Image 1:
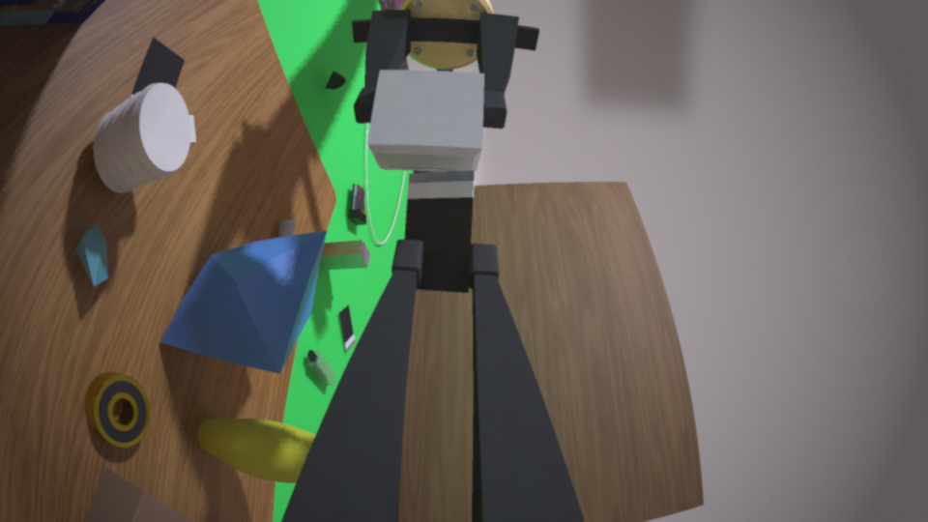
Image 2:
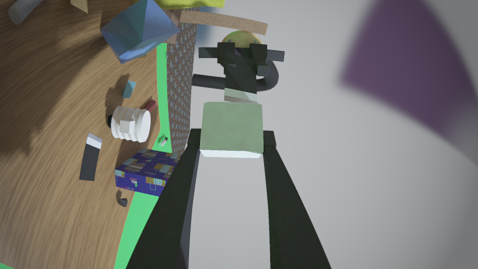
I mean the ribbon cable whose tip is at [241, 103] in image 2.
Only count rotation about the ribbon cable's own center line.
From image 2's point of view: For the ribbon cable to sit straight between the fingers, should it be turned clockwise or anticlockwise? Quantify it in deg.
anticlockwise, 19.2°
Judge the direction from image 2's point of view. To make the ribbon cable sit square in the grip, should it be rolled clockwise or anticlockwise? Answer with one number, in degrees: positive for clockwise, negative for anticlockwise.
-19.2
